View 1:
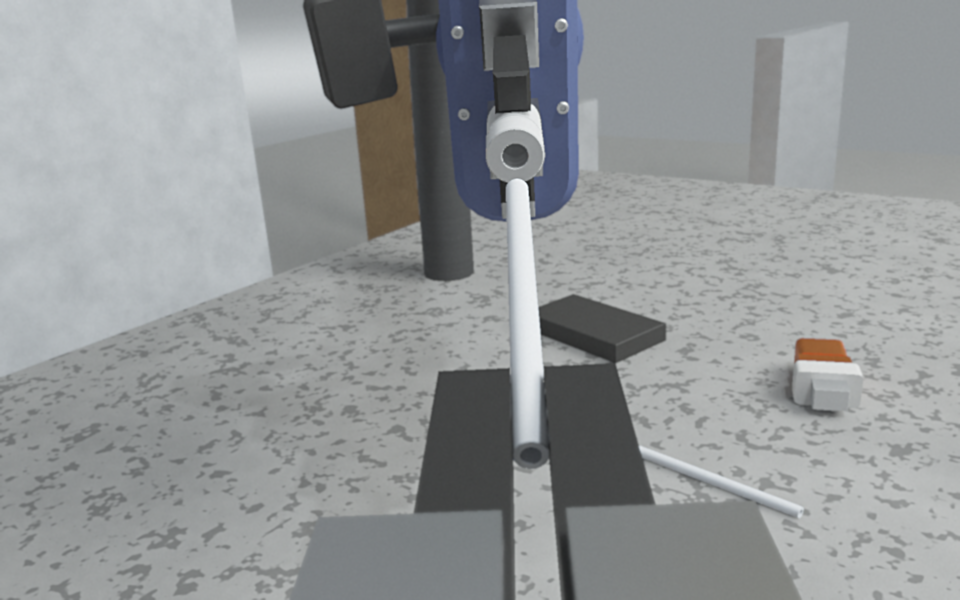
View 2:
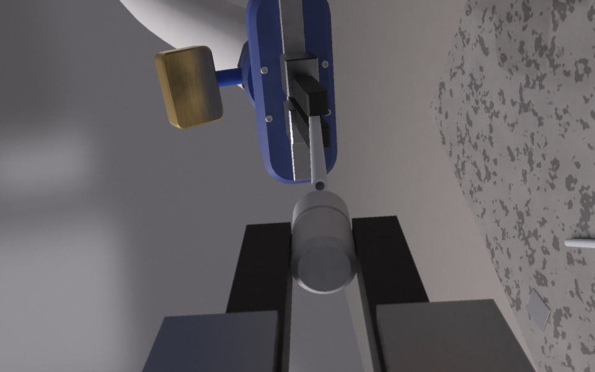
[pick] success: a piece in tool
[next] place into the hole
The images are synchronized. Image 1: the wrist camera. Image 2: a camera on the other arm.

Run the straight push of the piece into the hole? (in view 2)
Yes. It's lined up and straight, so slide it straight in.
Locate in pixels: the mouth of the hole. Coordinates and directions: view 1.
(515, 156)
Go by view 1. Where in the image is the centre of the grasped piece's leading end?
(516, 189)
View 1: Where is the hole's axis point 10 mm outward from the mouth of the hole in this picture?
(515, 168)
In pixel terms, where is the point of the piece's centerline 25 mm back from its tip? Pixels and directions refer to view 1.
(518, 226)
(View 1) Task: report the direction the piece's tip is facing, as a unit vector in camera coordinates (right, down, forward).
[0.02, -0.50, 0.87]
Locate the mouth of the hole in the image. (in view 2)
(320, 215)
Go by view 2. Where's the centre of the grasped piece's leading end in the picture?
(319, 186)
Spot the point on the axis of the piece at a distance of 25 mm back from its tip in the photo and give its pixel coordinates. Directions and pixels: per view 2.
(318, 163)
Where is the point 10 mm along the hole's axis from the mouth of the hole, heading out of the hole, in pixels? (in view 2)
(319, 203)
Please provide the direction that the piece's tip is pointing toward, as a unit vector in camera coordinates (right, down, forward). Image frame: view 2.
[-0.01, 0.37, -0.93]
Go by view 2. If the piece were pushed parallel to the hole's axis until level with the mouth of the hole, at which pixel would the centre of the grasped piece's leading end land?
(321, 215)
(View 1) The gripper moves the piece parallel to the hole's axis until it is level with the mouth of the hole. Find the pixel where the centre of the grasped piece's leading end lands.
(515, 157)
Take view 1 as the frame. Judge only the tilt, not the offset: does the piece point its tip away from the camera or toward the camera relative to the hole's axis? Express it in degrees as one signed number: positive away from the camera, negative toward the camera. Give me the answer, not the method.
0
